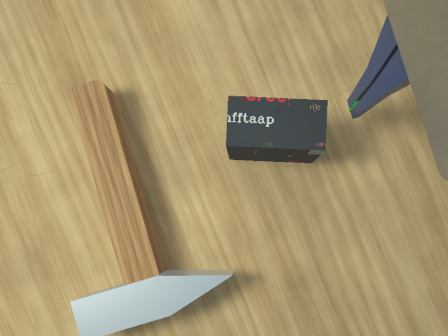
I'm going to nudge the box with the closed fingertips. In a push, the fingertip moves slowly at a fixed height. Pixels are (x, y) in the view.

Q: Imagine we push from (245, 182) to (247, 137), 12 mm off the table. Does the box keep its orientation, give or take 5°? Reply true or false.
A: false
